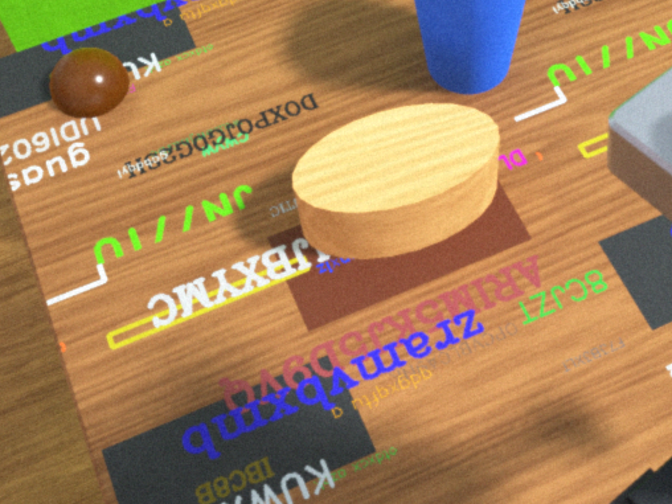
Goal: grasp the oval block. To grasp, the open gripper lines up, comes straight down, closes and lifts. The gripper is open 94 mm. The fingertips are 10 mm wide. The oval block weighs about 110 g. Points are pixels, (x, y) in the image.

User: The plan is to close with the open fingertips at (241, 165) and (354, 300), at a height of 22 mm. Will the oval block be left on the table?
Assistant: Yes.
